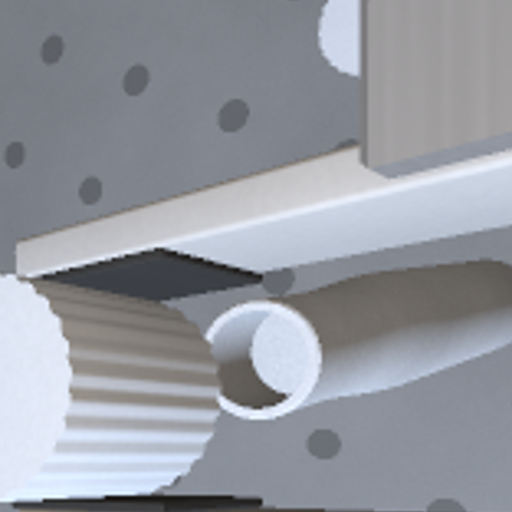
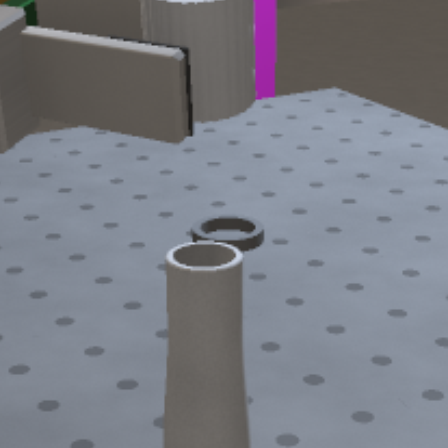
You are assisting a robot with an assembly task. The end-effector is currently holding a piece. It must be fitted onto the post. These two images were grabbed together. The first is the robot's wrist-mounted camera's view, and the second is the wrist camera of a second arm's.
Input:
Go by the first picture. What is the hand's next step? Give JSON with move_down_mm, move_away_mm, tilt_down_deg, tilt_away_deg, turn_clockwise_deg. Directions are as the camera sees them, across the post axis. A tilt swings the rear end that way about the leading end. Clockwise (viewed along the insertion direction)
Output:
{"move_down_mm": -0.9, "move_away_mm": 0.3, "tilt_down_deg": 10, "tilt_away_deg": -2, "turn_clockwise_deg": 0}
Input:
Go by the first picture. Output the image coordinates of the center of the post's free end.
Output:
(255, 360)
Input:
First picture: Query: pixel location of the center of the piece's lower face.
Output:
(128, 398)
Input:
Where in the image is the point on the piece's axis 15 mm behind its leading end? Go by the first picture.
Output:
(51, 393)
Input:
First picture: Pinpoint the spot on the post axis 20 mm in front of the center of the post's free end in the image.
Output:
(192, 375)
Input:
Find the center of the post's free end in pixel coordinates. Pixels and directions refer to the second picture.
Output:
(204, 255)
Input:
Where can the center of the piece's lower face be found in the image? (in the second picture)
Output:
(202, 98)
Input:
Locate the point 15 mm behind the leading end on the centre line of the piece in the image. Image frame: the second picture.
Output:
(198, 36)
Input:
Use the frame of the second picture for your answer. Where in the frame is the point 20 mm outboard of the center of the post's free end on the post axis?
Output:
(203, 174)
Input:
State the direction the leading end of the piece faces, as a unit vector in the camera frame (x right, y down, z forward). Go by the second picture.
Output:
[0.04, 0.84, 0.54]
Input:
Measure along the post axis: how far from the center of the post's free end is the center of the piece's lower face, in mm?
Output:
37.6 mm
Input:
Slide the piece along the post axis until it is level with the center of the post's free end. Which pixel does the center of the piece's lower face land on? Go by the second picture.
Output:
(204, 253)
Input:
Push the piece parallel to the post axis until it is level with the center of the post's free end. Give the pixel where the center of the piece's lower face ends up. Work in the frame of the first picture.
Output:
(258, 365)
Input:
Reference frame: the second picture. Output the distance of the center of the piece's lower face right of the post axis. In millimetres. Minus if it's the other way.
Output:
0.0
